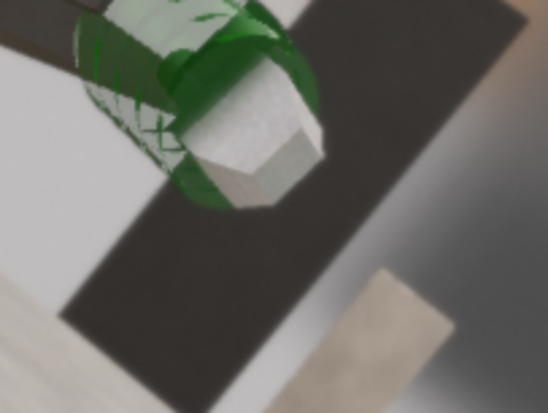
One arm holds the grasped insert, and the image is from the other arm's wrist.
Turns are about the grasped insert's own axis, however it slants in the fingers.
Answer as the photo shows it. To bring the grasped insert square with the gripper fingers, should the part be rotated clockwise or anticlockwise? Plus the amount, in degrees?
Anticlockwise, 6 degrees
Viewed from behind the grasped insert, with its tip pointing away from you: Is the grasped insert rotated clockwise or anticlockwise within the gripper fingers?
Anticlockwise
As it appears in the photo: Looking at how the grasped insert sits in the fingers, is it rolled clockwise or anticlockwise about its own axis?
Clockwise
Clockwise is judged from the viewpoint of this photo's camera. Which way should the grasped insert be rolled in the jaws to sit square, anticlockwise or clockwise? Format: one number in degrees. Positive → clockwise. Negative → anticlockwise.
-6
